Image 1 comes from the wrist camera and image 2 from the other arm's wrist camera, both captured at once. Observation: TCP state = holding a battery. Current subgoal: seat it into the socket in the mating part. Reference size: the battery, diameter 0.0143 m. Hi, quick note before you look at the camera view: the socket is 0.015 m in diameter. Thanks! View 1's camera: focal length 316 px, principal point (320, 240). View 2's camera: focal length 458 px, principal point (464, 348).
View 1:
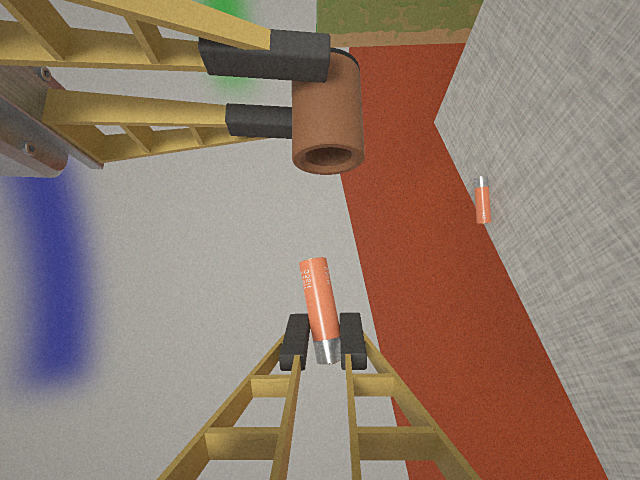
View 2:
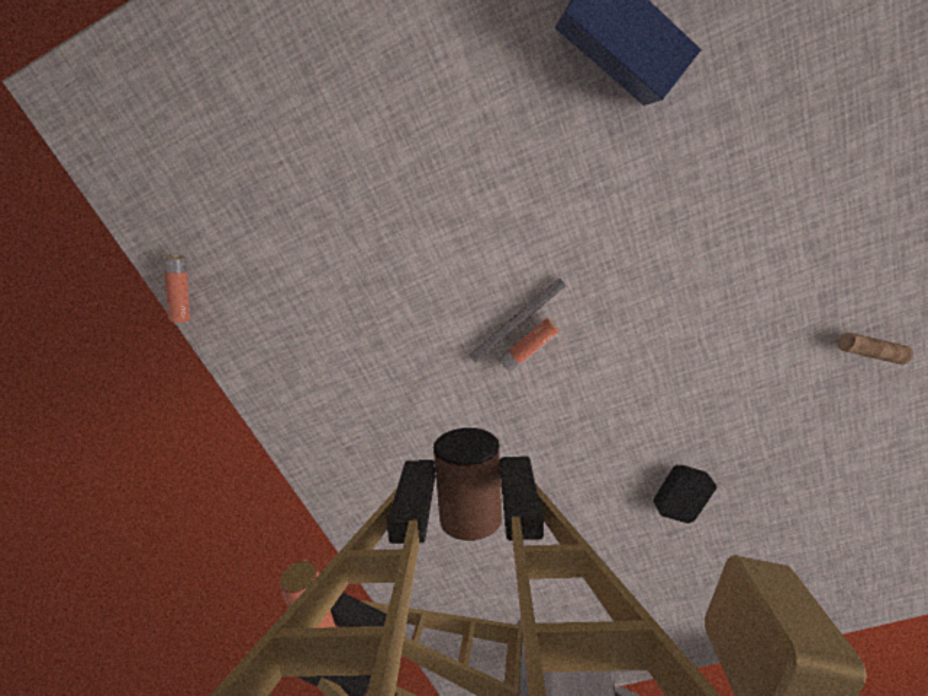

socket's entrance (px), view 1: (328, 161)
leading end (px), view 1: (312, 260)
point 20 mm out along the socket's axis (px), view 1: (330, 222)
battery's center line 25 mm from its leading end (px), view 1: (321, 308)
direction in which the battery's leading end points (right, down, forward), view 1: [-0.19, -0.96, 0.19]
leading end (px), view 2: (298, 575)
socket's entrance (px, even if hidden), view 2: (470, 519)
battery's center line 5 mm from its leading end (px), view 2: (301, 584)
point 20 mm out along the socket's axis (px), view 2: (473, 563)
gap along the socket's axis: 22.4 mm
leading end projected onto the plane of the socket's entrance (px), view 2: (288, 527)
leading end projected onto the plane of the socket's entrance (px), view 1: (311, 217)
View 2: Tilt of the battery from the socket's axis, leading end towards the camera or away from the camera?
towards
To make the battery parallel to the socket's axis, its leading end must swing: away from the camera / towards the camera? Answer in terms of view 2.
away
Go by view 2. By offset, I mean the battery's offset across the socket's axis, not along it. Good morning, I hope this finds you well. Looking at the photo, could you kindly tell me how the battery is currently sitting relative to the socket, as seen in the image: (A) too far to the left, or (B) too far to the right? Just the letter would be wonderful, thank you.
A
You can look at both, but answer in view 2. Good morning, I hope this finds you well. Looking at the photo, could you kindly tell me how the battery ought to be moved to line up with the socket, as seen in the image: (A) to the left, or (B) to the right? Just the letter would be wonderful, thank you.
B
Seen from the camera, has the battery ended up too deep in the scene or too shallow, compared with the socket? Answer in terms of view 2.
Too deep
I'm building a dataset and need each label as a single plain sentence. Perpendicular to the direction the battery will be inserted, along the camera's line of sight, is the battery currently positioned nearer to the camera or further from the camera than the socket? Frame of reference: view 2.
It is positioned further from the camera.
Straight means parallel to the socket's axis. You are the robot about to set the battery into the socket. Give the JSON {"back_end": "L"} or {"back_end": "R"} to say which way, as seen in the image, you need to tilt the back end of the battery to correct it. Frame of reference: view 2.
{"back_end": "L"}
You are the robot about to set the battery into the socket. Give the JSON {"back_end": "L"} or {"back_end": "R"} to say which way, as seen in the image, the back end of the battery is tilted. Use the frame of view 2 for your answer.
{"back_end": "R"}
